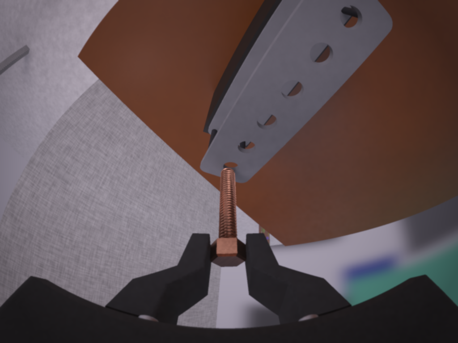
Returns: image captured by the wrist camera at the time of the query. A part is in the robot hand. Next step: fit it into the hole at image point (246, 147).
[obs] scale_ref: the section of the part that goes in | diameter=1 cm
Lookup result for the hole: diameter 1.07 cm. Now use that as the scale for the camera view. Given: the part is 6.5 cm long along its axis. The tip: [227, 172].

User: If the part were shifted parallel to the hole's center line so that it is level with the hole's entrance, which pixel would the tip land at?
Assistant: [227, 171]
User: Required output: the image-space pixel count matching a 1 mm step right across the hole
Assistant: 1.7
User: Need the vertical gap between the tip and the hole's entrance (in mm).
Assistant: 1
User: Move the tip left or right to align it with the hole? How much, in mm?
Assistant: 11 mm right
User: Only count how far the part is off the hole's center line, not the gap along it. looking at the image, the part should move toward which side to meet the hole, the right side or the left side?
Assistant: the right side
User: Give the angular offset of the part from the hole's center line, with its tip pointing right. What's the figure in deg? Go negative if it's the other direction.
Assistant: -4.3
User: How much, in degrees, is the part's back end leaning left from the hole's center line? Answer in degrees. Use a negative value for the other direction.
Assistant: -4.3
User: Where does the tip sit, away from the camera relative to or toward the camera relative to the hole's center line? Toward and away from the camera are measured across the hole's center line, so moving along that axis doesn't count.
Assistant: Away
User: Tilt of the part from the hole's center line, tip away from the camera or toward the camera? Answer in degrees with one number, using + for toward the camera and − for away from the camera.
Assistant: -14.6
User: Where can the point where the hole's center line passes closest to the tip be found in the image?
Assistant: [246, 148]
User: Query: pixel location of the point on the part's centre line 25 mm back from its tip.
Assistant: [227, 199]
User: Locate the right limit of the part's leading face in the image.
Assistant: [234, 173]
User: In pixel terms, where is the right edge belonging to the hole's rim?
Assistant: [255, 147]
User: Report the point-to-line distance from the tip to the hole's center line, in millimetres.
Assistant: 28
